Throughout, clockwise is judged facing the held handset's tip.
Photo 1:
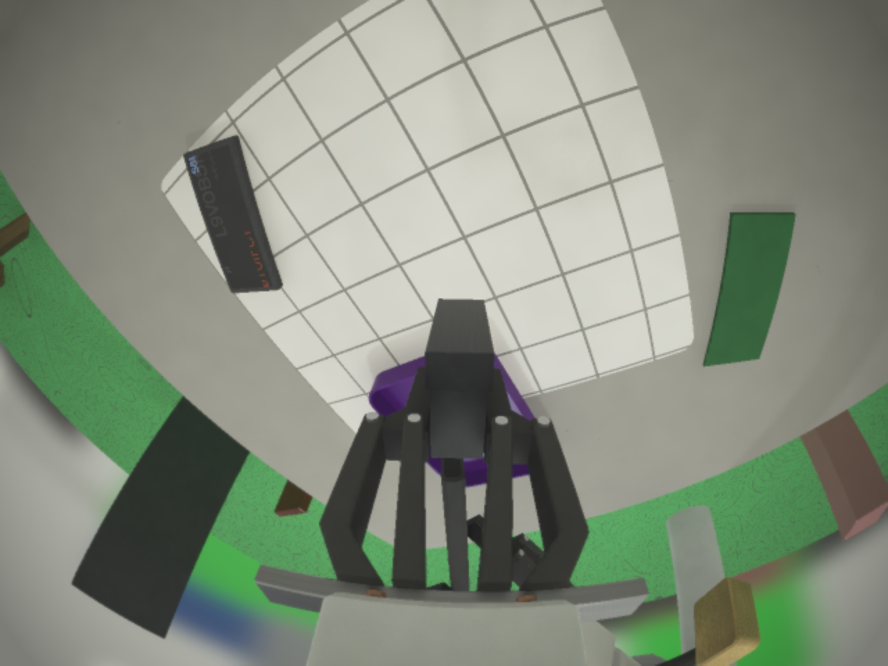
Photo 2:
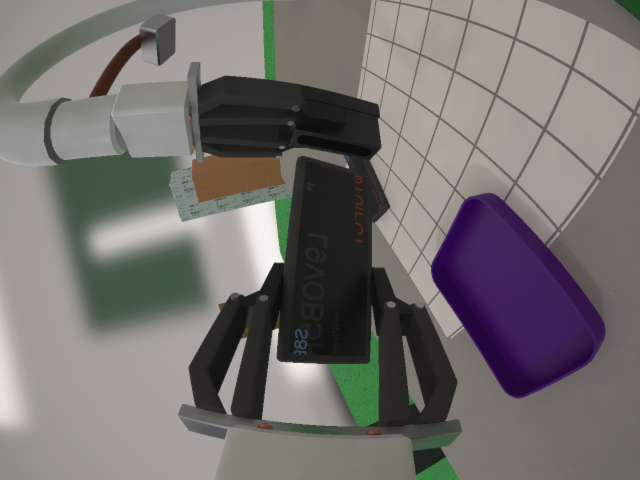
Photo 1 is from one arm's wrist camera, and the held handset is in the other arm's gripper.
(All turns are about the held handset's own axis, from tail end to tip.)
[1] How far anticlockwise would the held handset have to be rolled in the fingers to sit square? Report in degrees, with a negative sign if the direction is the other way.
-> -22
